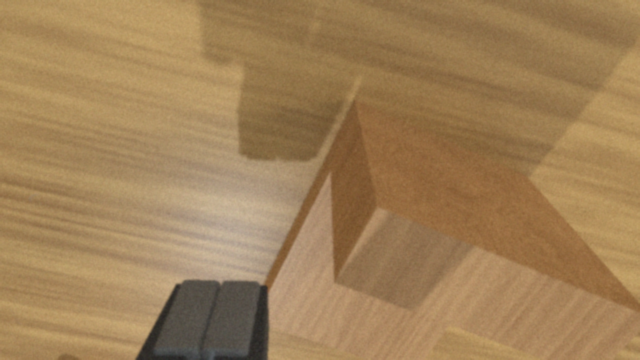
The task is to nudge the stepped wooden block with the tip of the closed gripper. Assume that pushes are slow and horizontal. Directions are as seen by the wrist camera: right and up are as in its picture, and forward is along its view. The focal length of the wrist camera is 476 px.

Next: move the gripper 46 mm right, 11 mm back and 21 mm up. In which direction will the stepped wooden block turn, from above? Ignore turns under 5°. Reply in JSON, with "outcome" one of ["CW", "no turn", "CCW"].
{"outcome": "CW"}

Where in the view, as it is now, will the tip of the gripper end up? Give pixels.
(428, 220)
